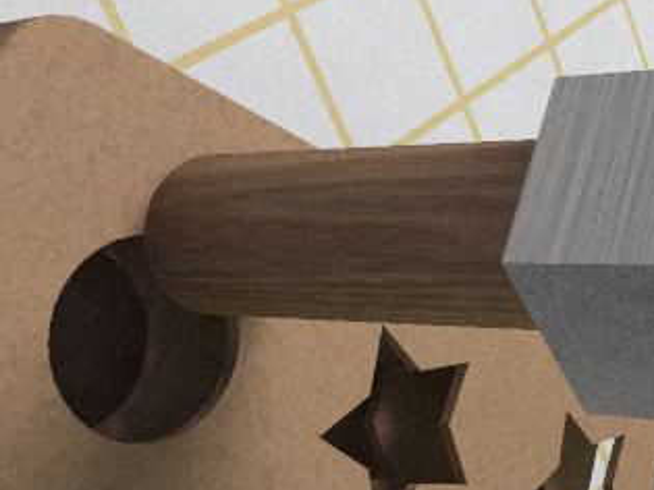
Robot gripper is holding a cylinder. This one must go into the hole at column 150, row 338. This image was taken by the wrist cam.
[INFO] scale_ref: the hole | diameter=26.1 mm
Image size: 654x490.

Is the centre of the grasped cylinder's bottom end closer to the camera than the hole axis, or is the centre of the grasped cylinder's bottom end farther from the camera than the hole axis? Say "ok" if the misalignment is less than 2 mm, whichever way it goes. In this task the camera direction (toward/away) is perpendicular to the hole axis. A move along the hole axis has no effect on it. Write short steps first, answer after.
Tip at [219, 234], hole at [150, 338]
Gap along the axis ≈ 0.7 mm
Pushed straight in, it lands at [215, 234]
Its miss has a component of 66.6 px farther from the camera
Scale that way ≈ 6.94 px/mm
Offset = 66.6 / 6.94 = 9.6 mm
Final answer: farther
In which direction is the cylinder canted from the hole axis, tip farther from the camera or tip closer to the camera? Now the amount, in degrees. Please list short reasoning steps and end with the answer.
Tip at [219, 234]
50 mm back along its center line: [504, 234]
If it were straight, that would be at [517, 219]
The difference has a component of 12.3 px closer to the camera
At about 5.94 px/mm, that's 12.3 / 5.94 = 2.1 mm
Its rear end leans asin(2.1 / 50) = 2° that way, so its tip points farther from the camera
Final answer: farther, 2 degrees
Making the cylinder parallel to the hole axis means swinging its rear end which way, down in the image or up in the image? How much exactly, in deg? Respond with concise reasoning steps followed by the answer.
Tip at [219, 234]
50 mm back along its center line: [504, 234]
If it were straight, that would be at [517, 219]
The difference has a component of 15.8 px down in the image
At about 8.85 px/mm, that's 15.8 / 8.85 = 1.8 mm
Its rear end leans asin(1.8 / 50) = 2° that way, so its tip points up in the image
Final answer: up, 2 degrees
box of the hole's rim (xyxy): [48, 234, 239, 444]
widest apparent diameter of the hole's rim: 211 px
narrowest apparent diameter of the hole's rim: 189 px
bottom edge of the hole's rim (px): [151, 443]
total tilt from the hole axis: 3 degrees
